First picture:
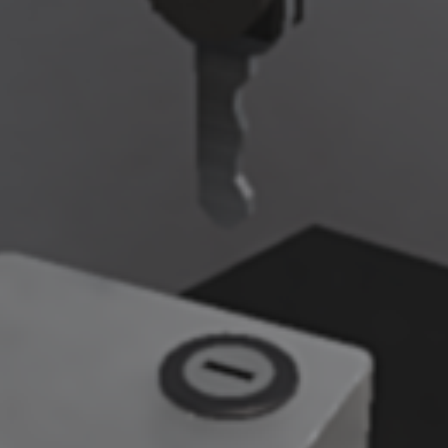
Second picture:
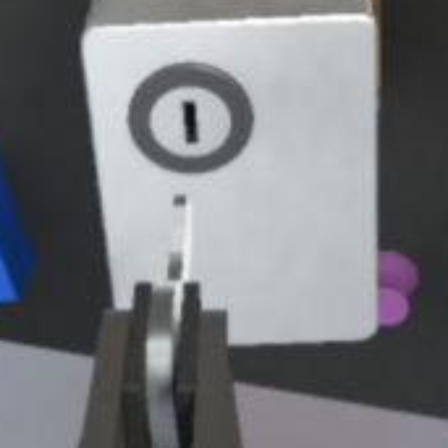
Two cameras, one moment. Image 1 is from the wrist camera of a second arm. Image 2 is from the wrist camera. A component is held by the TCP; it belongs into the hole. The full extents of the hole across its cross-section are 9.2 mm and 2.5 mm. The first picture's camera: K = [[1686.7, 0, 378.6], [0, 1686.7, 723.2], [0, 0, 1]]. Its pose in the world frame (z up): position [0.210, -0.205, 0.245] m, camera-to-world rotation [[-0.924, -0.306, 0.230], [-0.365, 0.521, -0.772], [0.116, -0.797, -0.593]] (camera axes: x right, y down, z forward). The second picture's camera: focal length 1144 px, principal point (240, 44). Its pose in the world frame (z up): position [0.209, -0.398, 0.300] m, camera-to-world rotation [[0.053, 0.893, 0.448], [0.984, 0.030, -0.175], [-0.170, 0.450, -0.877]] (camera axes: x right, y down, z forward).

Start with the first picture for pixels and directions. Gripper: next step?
It's lined up and straight, so slide it straight in.
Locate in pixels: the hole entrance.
(228, 371)
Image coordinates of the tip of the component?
(227, 224)
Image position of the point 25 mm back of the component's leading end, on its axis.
(226, 67)
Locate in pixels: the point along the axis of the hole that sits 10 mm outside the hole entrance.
(228, 319)
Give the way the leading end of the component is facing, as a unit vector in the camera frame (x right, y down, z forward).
[-0.06, 0.70, 0.71]
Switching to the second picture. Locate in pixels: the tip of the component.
(184, 205)
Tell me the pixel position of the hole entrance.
(190, 122)
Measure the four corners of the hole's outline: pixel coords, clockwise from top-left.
(181, 100), (195, 100), (198, 143), (185, 143)
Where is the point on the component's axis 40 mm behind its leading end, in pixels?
(166, 377)
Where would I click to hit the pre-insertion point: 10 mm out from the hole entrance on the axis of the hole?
(188, 150)
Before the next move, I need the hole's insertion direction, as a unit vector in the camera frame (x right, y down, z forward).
[0.00, -0.45, 0.89]
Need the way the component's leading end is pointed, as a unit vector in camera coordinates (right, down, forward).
[0.01, -0.45, 0.89]
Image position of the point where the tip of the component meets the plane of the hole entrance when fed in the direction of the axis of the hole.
(190, 122)
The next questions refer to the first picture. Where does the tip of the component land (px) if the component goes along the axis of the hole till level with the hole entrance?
(228, 371)
